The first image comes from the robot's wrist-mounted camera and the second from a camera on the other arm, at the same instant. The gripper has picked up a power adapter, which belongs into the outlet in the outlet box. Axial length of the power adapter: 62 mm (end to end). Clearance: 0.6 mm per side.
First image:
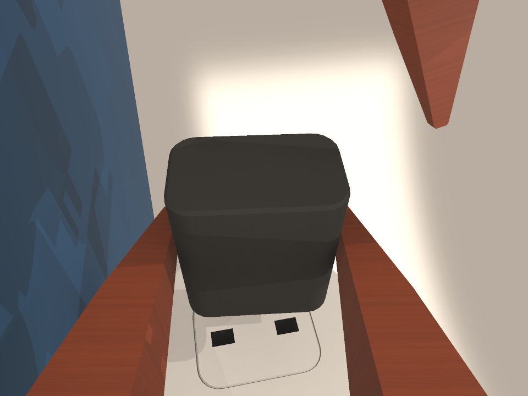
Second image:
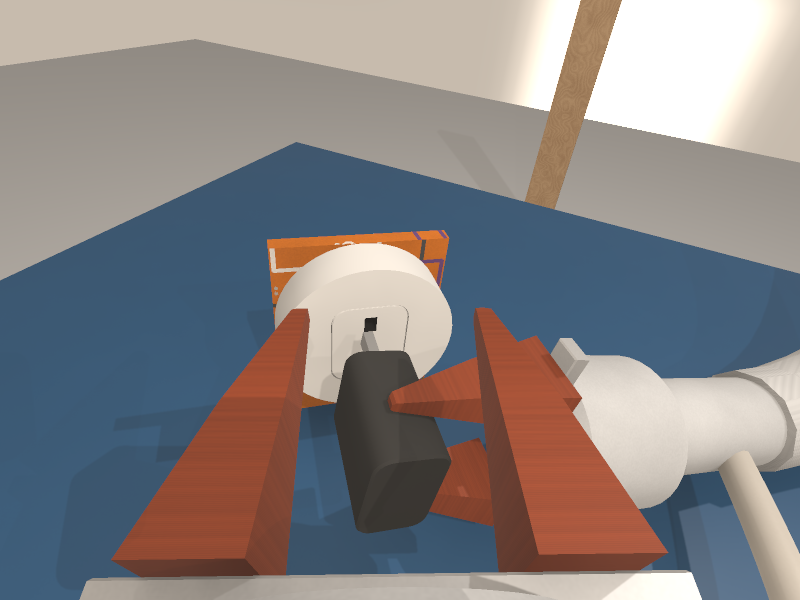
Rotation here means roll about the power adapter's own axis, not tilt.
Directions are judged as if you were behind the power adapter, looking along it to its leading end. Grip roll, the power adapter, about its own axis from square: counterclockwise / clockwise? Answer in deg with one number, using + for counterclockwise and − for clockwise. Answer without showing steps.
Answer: 2.8
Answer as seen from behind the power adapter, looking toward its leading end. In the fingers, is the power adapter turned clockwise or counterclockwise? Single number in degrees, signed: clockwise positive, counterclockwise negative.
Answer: -2.8
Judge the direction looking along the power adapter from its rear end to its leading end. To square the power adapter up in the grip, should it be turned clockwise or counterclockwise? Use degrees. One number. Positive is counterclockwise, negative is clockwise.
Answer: -2.8
